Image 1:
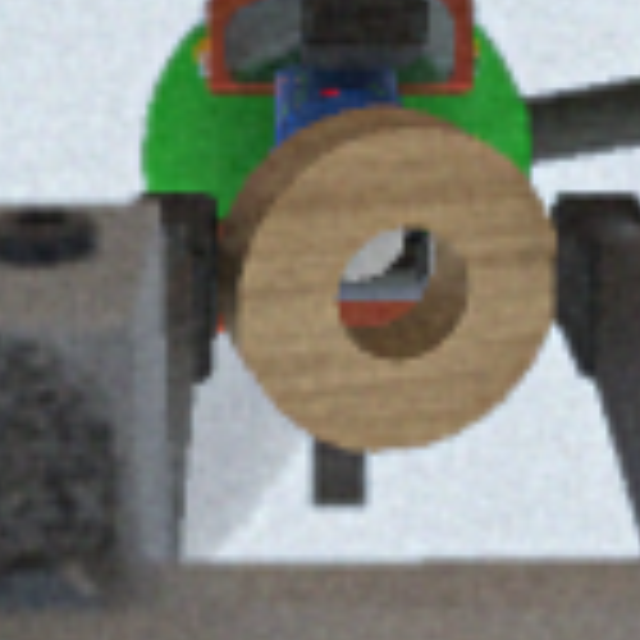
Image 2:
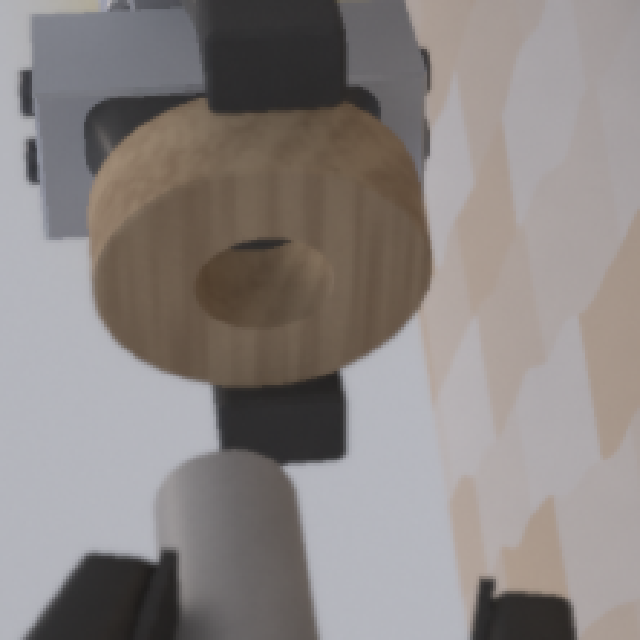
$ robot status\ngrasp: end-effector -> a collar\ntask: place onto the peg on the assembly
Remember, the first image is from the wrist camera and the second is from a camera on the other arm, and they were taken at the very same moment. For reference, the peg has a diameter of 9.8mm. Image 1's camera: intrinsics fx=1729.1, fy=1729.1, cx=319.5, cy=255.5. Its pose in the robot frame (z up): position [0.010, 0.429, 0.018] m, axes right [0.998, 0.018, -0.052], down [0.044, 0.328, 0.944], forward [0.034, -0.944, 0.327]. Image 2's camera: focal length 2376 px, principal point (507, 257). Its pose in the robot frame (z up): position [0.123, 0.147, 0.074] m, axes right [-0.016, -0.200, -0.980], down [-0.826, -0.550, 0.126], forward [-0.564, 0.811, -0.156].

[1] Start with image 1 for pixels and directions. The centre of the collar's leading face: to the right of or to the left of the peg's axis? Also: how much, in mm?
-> right, 1.1 mm
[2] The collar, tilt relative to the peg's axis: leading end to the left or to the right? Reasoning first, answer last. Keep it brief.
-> Leading end at (370, 264)
10 mm back along its center line: (412, 302)
If it were straight, that would be at (377, 305)
The difference has a component of 35.7 px to the right
At about 13.32 px/mm, that's 35.7 / 13.32 = 2.7 mm
Its back end leans asin(2.7 / 10) = 16° that way, so its leading end points to the left
Answer: left
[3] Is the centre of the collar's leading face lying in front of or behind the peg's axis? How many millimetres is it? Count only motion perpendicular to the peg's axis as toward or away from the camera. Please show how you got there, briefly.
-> Image 1: leading end at (370, 264), peg at (353, 231)
Image 2: leading end at (264, 284), peg at (225, 506)
Let g be the gap along the axis, d the offset away from image 1's camera, and s the offset to the right in image 1
s ≈ 1.1 mm
In image 1 it looks 2.8 mm out along the axis: 0.29 g + 0.96 d - 0.01 s = 2.8
In image 2 it looks 16.3 mm out along the axis: 0.64 g + 0.15 d + 0.75 s = 16.3
Solving: g = 25.3 mm, d = -4.7 mm
Answer: in front, 4.7 mm
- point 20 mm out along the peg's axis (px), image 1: (362, 299)
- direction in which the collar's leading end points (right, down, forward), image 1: [-0.29, -0.28, 0.91]
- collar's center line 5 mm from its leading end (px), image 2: (259, 235)
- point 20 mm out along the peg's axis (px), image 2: (205, 334)
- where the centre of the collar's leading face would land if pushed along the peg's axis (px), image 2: (297, 496)
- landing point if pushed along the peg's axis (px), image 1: (358, 182)
